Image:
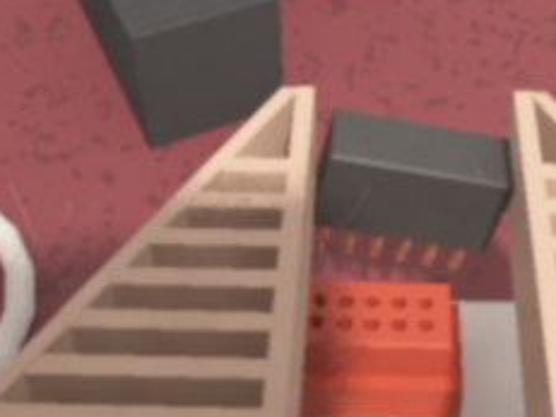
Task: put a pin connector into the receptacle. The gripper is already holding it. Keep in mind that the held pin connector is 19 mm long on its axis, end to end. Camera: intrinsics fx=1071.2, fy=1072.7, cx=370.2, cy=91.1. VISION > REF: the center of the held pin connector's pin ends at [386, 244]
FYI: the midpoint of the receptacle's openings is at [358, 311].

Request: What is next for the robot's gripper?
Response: Swing the pin connector's rear end 12 degrees left, pivoting on its bottom. Move the pin connector 3.5 mm left and 4.5 mm closer to the camera. Then slide it straight in.
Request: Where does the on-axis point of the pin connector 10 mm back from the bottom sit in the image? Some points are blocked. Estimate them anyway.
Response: [405, 195]
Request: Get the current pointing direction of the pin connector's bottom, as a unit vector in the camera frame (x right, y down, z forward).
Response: [-0.22, 0.69, 0.68]
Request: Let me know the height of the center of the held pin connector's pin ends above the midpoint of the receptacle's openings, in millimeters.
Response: 8.4
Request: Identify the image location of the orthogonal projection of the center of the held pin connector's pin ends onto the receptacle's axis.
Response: [358, 271]
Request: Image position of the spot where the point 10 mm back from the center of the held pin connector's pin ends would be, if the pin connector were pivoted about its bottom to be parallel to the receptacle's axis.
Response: [387, 192]
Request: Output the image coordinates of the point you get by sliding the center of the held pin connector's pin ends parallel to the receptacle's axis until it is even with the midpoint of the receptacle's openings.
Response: [385, 284]
